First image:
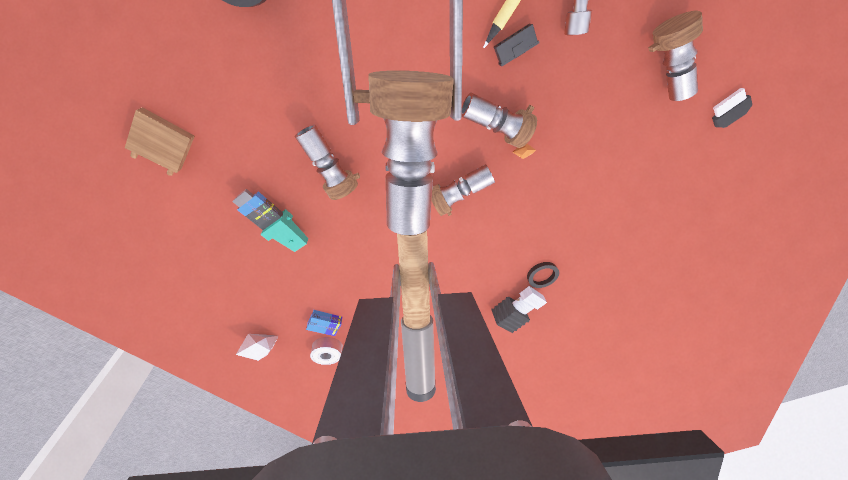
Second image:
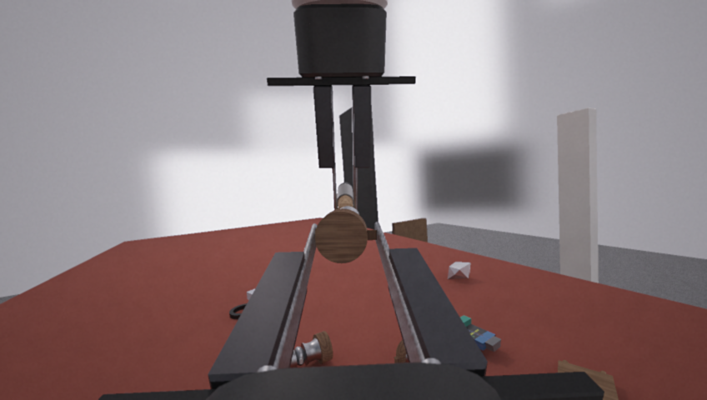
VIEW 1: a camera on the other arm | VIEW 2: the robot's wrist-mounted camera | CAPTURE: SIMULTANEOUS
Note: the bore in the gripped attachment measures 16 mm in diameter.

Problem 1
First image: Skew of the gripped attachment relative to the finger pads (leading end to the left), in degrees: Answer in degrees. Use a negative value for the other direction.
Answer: 4.1
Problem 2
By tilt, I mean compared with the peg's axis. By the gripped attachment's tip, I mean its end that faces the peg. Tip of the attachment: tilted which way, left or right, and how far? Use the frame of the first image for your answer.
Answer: 4.1° to the left
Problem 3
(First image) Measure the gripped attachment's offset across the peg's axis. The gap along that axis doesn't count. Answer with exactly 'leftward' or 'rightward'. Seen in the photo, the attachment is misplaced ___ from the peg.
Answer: leftward
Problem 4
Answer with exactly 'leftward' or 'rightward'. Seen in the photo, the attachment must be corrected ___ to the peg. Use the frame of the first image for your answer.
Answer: rightward
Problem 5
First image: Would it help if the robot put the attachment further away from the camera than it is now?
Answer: Yes
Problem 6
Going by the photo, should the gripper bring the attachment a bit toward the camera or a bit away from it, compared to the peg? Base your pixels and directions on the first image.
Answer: A bit away from the camera, 4.5 mm.
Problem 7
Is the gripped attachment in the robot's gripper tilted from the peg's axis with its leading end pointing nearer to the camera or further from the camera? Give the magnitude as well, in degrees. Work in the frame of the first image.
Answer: Further, 10.6 deg
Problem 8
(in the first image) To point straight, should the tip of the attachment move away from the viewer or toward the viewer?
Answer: toward
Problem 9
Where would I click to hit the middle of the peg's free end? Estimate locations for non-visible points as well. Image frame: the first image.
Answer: (411, 229)
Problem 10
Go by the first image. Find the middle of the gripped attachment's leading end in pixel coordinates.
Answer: (408, 223)
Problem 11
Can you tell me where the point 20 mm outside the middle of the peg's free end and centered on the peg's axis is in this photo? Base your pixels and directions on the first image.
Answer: (409, 191)
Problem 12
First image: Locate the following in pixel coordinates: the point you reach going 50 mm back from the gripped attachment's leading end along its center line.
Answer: (410, 117)
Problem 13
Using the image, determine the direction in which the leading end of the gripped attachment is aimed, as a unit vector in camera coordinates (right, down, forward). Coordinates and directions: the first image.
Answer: [-0.05, 0.83, 0.56]
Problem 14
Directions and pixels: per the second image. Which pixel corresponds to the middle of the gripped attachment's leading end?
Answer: (347, 218)
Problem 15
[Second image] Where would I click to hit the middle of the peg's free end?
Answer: (345, 221)
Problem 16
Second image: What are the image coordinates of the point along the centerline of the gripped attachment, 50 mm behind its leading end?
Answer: (342, 232)
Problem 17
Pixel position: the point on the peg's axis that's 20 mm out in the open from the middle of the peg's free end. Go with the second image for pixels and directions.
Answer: (346, 230)
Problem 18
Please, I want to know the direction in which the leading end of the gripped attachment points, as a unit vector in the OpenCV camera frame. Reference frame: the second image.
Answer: [0.04, -0.11, 0.99]
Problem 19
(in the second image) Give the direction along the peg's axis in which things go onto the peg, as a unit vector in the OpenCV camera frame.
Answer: [-0.04, -0.28, 0.96]
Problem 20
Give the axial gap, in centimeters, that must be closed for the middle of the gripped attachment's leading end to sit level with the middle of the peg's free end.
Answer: 0.52 cm
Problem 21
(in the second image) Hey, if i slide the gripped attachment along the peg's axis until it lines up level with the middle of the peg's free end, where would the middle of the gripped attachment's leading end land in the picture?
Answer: (347, 216)
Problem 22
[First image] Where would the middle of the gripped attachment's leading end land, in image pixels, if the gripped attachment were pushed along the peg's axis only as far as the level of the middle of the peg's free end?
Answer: (408, 233)
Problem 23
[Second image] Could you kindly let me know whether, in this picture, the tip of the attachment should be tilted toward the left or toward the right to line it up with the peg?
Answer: The tip should be tilted toward the left.
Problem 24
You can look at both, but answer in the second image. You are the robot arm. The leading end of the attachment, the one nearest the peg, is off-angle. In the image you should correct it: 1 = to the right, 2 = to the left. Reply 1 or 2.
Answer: 2
